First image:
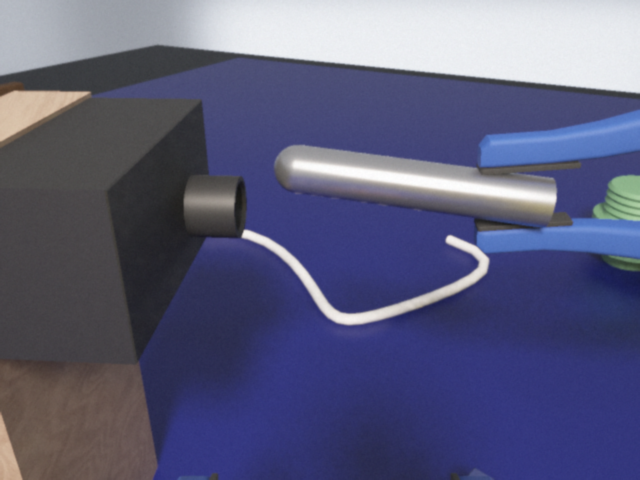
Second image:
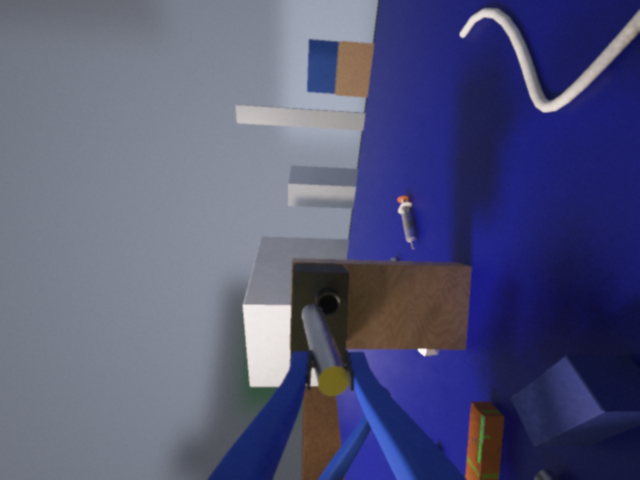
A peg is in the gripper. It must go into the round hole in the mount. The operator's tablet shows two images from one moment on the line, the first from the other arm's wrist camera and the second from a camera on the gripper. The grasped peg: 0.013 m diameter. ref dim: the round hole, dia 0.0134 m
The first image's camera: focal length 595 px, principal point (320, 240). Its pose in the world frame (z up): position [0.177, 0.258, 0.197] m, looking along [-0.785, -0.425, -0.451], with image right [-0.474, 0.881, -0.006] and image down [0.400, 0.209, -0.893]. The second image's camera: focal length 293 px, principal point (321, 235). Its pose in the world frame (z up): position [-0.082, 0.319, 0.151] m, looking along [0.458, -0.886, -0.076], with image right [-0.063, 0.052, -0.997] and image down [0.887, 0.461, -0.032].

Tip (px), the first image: (274, 166)
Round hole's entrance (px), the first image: (240, 207)
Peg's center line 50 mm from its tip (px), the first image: (459, 191)
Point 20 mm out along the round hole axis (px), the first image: (310, 209)
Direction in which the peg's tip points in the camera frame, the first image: [-0.98, -0.14, 0.10]
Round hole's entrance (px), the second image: (329, 304)
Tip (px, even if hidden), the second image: (311, 310)
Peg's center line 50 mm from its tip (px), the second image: (324, 351)
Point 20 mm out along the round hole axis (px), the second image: (332, 314)
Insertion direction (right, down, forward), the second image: [-0.07, -0.06, 1.00]
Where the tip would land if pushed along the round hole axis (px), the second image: (310, 305)
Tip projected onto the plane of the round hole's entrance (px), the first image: (237, 165)
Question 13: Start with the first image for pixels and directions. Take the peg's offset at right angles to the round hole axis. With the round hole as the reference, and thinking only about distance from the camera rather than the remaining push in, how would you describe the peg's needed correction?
Further from the camera
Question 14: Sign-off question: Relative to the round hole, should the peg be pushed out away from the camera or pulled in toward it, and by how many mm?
Out away from the camera, 5.2 mm
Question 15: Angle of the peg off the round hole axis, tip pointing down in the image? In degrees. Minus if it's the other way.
-6
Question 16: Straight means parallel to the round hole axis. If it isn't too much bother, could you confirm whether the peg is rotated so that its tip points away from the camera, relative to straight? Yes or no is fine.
Yes
